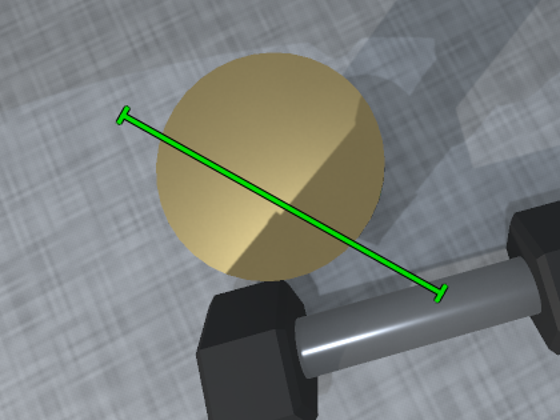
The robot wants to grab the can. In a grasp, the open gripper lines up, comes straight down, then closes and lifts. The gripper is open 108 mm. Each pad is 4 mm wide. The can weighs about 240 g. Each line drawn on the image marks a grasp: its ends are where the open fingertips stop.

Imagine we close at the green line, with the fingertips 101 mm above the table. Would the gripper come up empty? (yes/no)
no
